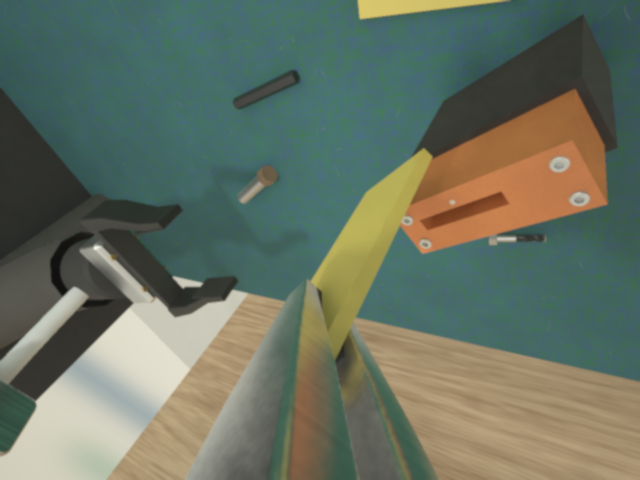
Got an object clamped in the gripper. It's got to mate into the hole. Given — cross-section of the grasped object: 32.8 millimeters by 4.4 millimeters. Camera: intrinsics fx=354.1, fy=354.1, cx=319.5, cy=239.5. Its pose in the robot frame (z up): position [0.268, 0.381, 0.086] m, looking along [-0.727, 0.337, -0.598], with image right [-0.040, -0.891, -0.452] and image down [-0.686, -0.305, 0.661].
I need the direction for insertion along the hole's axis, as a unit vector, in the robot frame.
[0.00, 0.00, -1.00]
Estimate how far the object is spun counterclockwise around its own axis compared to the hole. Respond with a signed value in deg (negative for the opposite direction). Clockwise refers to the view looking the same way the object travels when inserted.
9.1
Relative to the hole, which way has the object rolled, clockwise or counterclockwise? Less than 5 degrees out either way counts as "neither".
counterclockwise
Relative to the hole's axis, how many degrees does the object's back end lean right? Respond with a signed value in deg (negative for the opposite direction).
0.6
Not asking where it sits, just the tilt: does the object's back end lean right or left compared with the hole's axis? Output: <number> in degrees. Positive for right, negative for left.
0.6
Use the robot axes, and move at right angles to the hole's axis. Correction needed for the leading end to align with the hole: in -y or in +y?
-y
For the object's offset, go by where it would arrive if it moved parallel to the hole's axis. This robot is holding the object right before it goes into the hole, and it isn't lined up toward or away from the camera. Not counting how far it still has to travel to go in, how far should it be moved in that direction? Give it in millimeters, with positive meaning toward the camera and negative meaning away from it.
-6.3 mm
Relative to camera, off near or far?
Near
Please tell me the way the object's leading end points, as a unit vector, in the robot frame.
[0.00, 0.01, -1.00]
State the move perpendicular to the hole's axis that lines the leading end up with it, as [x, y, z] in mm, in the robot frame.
[-10.6, -26.5, 0.0]
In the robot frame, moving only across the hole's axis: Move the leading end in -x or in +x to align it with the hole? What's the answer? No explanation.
-x
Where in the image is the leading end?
(396, 175)
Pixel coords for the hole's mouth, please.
(460, 212)
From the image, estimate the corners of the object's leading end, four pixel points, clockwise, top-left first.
(366, 192), (424, 147), (432, 156), (373, 199)
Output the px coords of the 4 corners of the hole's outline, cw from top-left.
(419, 220), (501, 191), (509, 204), (427, 230)
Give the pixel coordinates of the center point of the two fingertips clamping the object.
(319, 304)
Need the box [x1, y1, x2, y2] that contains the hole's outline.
[419, 191, 509, 230]
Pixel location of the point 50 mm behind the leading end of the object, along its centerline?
(345, 267)
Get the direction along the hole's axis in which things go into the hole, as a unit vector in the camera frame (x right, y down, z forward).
[0.45, -0.66, 0.60]
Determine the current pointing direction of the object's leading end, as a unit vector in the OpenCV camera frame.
[0.44, -0.66, 0.61]
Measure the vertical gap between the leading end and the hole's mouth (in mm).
1.5 mm
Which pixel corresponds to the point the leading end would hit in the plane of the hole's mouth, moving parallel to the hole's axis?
(397, 173)
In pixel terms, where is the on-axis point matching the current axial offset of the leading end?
(459, 215)
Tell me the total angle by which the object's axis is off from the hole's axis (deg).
0.7 degrees
